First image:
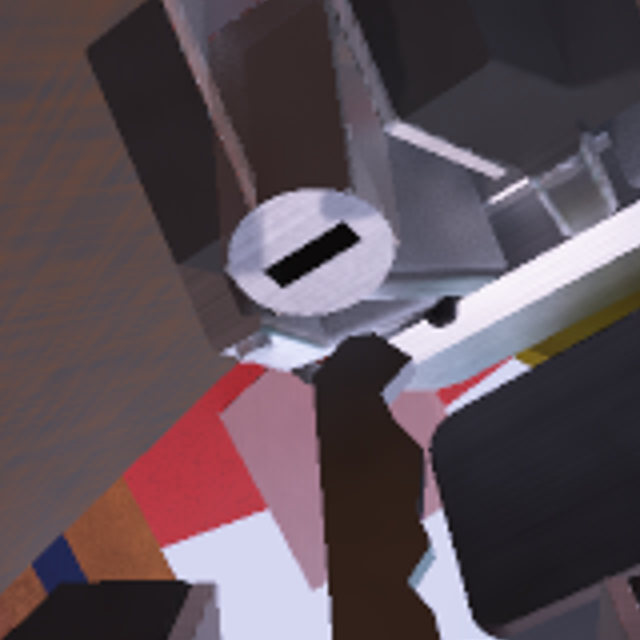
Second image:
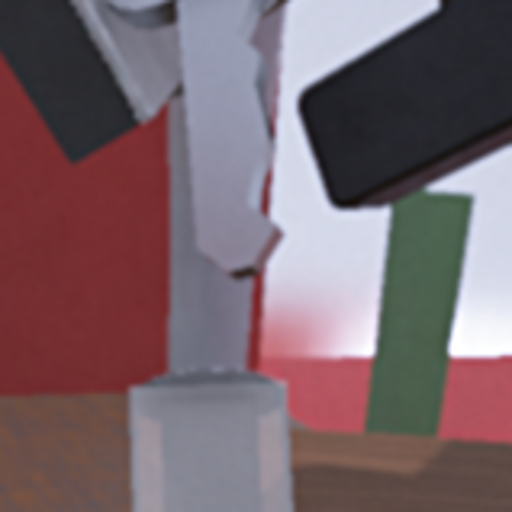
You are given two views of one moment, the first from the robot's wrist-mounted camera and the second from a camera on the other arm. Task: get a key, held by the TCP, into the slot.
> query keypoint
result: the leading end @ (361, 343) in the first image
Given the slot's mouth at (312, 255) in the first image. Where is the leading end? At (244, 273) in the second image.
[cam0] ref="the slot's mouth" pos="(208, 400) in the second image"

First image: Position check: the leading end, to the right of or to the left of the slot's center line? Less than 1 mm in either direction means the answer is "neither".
Right
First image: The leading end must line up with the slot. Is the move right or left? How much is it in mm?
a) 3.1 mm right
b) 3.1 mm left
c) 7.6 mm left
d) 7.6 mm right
b
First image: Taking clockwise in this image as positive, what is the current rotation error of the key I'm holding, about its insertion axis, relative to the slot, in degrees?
+24°
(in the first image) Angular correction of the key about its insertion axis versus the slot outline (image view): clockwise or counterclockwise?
counterclockwise
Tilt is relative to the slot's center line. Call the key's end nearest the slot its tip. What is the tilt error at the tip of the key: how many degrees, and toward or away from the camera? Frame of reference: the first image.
2° toward the camera
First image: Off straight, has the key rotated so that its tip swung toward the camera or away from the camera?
Toward the camera
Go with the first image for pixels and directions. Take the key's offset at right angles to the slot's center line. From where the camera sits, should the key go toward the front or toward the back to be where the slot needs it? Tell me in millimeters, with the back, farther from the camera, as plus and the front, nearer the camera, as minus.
+1.9 mm
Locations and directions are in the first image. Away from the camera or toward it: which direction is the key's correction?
Away from the camera.
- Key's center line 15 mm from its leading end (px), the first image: (377, 509)
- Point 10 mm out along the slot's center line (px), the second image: (204, 292)
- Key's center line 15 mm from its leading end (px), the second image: (230, 117)
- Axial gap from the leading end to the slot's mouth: 11.7 mm
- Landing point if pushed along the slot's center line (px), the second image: (250, 398)
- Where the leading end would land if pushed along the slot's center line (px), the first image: (347, 233)
